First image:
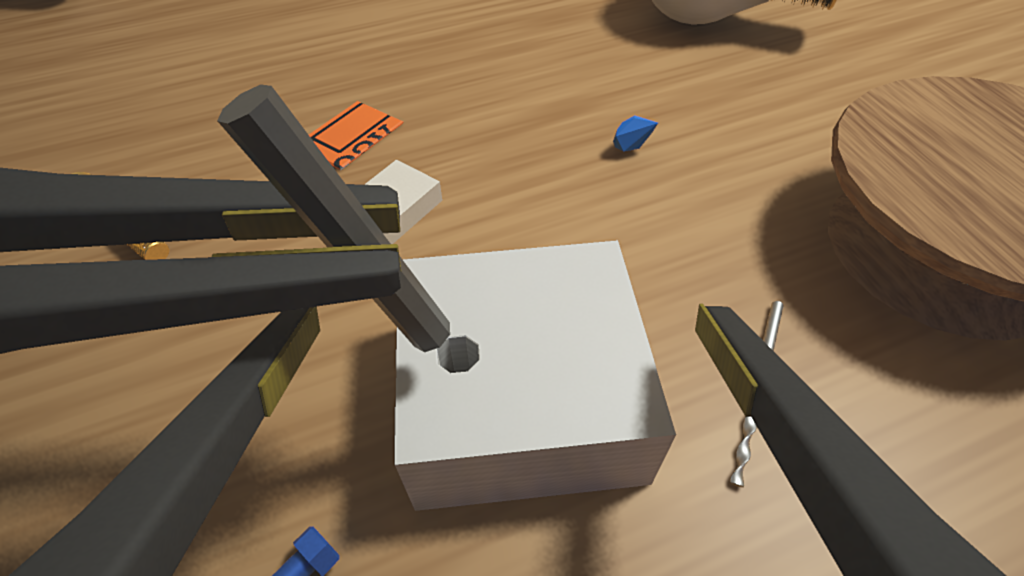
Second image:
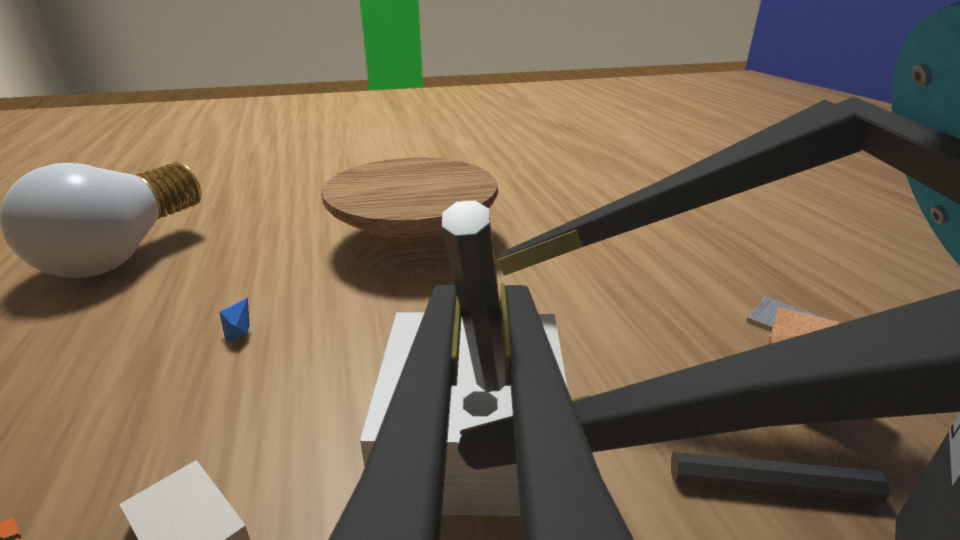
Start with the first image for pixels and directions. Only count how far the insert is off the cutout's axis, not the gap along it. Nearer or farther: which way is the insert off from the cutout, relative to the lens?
Nearer
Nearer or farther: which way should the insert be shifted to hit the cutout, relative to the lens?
Farther
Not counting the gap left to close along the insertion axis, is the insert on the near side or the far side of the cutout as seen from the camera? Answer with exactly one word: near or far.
near
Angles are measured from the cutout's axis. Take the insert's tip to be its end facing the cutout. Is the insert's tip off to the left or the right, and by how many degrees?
The right, 19.3°
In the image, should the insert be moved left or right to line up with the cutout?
Right
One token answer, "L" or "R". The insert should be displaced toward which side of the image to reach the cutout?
R
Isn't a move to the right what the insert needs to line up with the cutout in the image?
Yes
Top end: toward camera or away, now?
away
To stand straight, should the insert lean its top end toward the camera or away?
toward
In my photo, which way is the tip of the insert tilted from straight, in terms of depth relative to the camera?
Toward the camera
